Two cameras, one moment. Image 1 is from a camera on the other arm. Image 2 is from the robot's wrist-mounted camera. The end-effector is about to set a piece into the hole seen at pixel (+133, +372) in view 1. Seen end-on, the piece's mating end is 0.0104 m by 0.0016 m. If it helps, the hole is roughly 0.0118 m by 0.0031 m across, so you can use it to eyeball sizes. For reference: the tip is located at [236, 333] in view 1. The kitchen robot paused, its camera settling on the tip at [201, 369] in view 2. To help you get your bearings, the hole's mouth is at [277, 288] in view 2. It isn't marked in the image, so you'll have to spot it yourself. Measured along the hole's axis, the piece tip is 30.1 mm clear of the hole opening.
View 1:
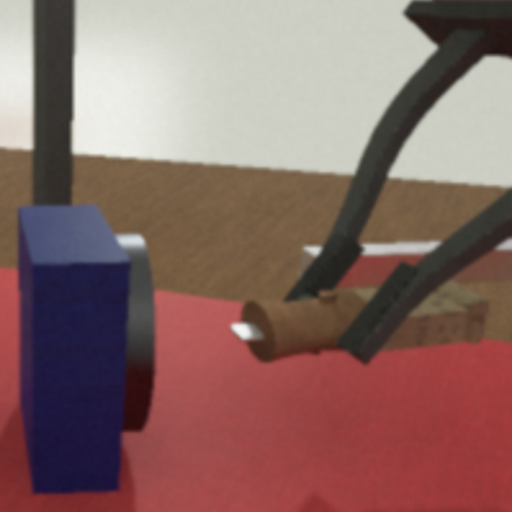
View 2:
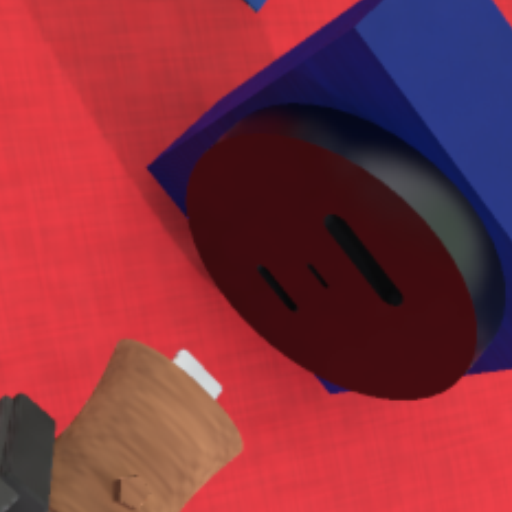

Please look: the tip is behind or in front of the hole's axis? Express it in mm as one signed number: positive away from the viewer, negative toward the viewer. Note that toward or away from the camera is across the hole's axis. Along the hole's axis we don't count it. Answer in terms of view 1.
-8.7
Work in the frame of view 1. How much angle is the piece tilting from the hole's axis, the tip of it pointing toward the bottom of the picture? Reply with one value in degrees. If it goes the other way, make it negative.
4
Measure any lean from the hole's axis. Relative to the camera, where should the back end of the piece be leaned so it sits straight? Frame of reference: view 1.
Toward the camera
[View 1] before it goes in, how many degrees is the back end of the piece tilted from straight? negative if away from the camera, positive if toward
-3°
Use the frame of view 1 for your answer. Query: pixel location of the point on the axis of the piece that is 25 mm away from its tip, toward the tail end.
[314, 325]
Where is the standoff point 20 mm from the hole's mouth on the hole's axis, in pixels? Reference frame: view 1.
[196, 370]
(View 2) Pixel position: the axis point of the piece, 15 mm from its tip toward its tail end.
[151, 434]
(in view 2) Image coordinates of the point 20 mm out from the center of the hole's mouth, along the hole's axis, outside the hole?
[212, 356]
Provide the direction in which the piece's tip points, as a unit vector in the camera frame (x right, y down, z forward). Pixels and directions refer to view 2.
[0.60, -0.72, 0.35]
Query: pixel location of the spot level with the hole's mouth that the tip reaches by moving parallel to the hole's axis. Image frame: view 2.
[306, 258]
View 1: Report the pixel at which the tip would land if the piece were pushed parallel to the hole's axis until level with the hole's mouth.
[138, 336]
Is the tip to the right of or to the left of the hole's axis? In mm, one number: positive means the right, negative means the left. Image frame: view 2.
0.1
